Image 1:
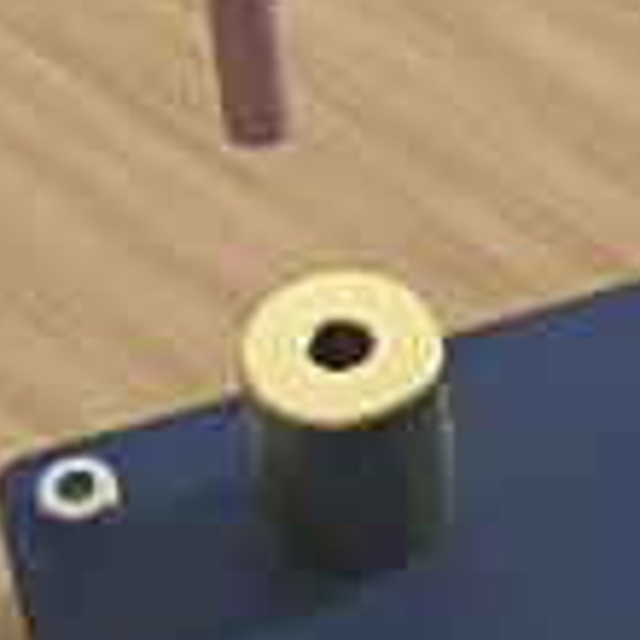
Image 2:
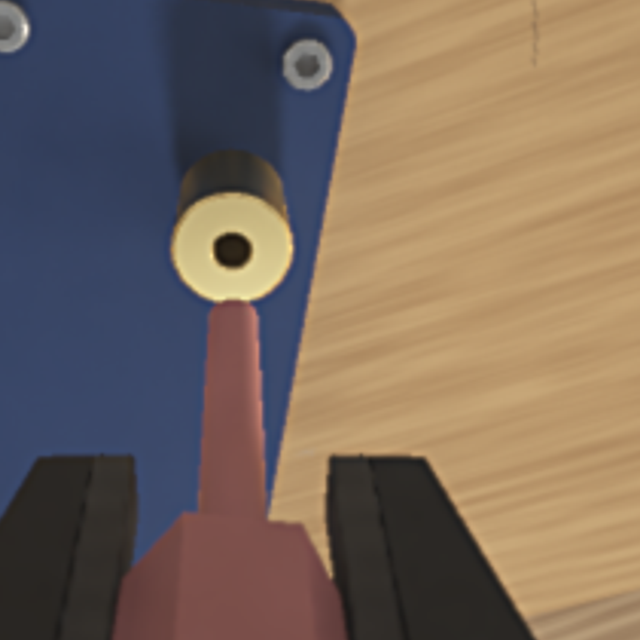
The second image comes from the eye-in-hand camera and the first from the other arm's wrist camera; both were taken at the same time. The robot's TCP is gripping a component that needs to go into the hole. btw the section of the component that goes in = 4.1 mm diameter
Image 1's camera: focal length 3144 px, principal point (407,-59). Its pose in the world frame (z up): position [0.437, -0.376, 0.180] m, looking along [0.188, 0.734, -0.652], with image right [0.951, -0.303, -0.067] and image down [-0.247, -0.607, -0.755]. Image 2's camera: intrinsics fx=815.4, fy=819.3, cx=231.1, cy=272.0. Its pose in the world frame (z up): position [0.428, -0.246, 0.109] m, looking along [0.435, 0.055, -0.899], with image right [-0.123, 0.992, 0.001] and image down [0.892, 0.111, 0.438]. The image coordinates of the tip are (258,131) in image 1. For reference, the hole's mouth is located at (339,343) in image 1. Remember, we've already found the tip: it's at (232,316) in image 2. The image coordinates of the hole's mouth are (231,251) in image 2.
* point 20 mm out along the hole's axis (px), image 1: (312,121)
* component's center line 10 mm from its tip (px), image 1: (242,8)
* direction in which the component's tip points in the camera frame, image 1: [0.07, 0.75, 0.66]
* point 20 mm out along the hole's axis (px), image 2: (231,347)
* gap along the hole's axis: 21 mm
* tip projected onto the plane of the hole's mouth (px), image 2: (232,222)
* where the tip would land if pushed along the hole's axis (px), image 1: (290,362)
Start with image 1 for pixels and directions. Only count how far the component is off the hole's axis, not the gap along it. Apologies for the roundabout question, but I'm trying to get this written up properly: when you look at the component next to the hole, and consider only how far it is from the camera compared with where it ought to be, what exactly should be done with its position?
Move it farther from the camera
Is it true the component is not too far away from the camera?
Yes
